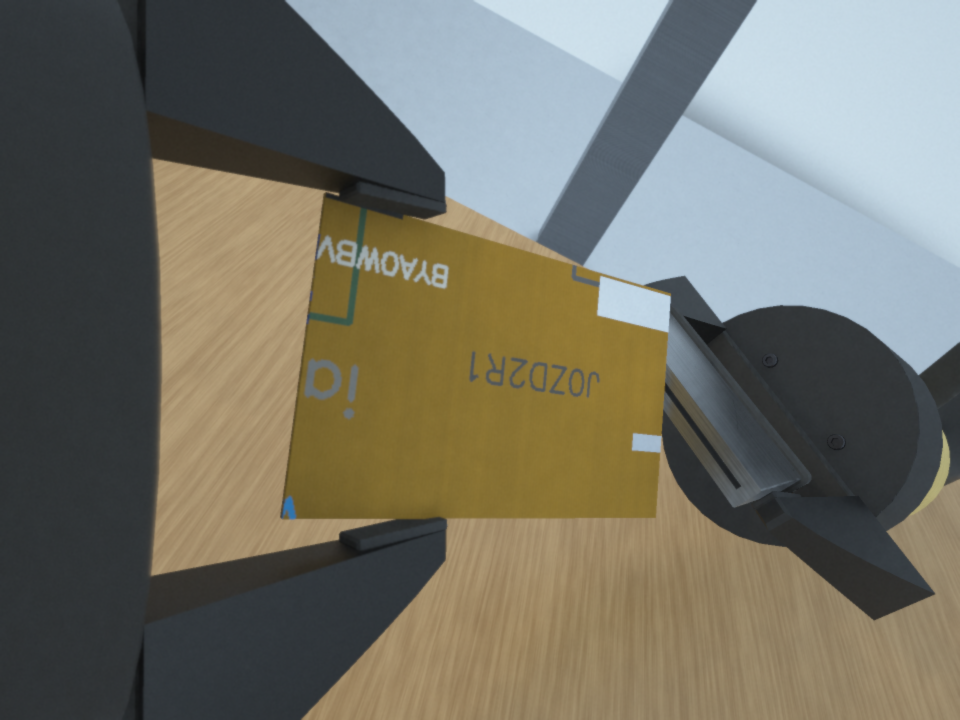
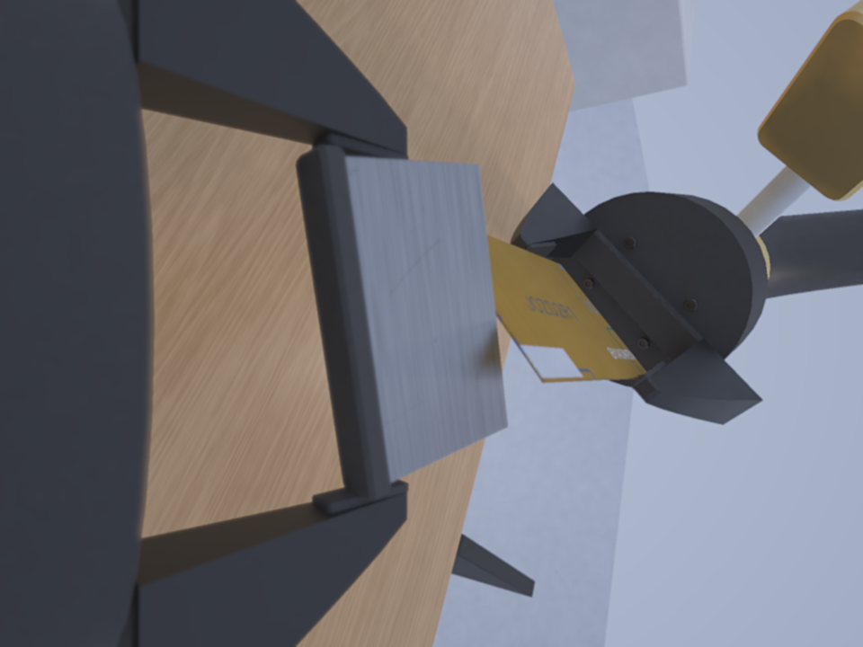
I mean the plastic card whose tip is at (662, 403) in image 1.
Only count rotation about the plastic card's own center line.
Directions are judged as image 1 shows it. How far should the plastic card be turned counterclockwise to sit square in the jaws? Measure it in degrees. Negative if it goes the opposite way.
-2
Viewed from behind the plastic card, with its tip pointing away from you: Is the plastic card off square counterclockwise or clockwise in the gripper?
counterclockwise
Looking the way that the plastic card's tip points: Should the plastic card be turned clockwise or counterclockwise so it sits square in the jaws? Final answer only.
clockwise
